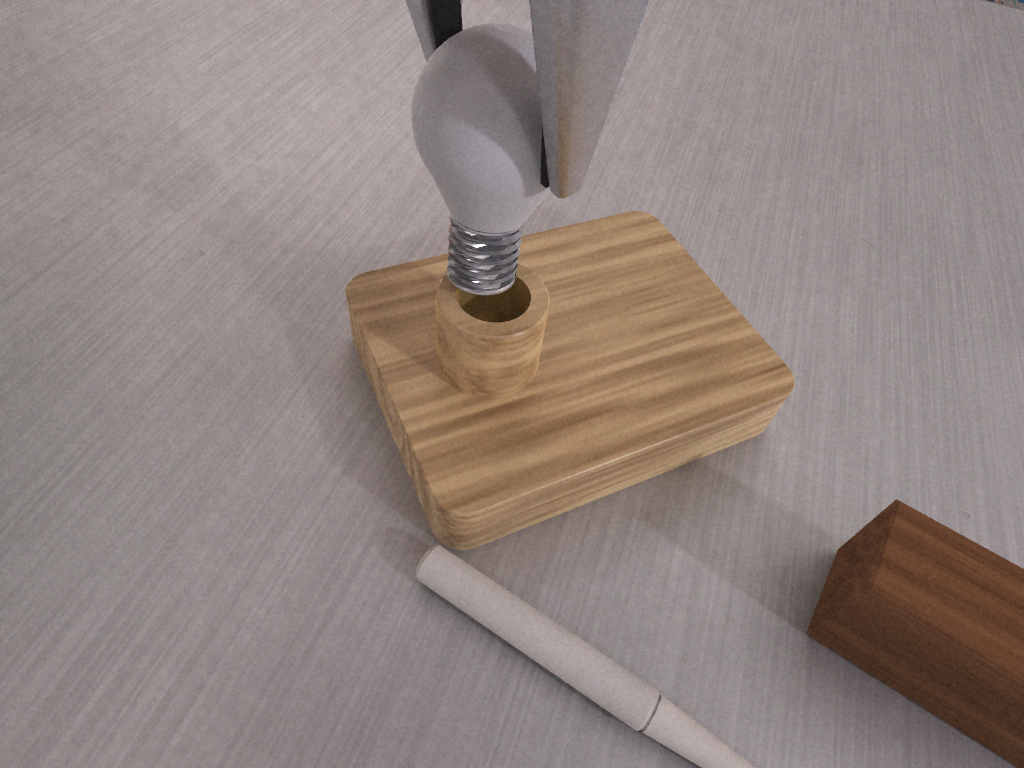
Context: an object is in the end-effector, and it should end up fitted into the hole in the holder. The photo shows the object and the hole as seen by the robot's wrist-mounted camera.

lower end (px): [481, 276]
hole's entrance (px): [493, 294]
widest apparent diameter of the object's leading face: 68 px
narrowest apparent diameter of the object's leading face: 38 px
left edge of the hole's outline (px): [456, 291]
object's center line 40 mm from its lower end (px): [503, 62]
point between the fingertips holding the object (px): [501, 131]
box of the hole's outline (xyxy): [455, 269, 530, 322]
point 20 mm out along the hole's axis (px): [501, 213]
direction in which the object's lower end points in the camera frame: [-0.13, 0.72, 0.68]
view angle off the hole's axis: 45.7°
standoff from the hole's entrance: 2.7 mm
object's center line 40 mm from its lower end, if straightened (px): [495, 78]
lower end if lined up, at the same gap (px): [494, 285]
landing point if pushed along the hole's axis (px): [480, 286]
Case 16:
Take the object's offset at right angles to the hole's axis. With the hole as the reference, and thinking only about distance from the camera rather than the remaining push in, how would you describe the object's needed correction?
Closer to the camera
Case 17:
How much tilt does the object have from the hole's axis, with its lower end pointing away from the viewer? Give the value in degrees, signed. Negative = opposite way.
-8.8
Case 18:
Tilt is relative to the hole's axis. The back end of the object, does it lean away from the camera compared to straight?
Yes
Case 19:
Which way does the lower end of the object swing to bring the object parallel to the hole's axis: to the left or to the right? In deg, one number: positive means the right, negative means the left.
1.5
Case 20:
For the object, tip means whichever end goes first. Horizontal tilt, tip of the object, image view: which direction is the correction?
Right
